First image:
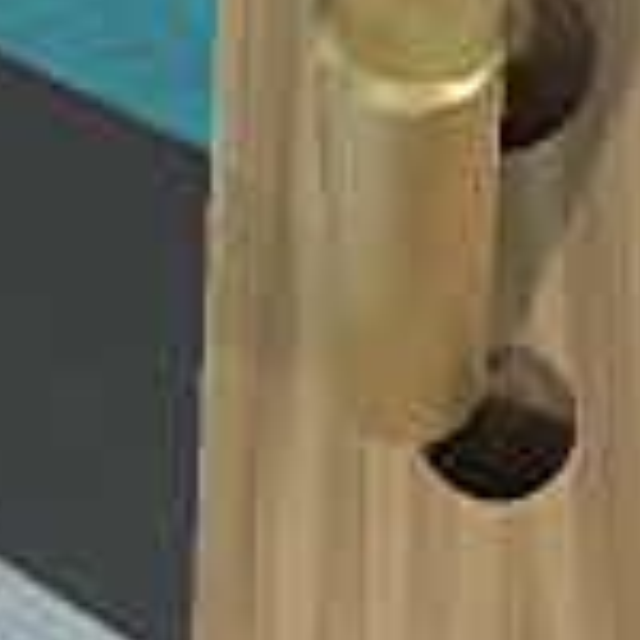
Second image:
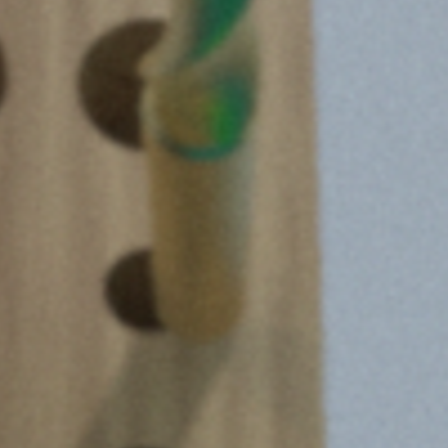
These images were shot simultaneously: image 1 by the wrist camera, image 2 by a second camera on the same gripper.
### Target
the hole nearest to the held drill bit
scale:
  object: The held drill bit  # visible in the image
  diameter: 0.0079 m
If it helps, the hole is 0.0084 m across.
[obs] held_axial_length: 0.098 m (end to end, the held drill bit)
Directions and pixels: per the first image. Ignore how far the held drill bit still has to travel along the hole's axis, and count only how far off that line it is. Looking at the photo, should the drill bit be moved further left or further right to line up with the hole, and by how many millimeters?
Further right, 4.0 mm

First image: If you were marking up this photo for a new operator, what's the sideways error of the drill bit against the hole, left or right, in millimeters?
Left, 4.0 mm

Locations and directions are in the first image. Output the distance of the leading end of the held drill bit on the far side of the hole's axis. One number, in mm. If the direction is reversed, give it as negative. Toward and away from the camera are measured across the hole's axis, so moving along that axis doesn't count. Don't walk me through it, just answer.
+2.6
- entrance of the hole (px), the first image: (497, 420)
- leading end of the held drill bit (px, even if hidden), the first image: (408, 373)
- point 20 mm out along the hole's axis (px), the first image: (473, 287)
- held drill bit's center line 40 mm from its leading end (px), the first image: (408, 55)
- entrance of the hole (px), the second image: (149, 290)
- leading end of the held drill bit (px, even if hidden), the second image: (201, 302)
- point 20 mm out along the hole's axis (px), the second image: (162, 213)
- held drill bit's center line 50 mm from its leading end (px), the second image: (201, 66)
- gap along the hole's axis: 2.5 mm
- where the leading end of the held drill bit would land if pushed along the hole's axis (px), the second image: (198, 310)
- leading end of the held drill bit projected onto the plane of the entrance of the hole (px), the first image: (412, 389)
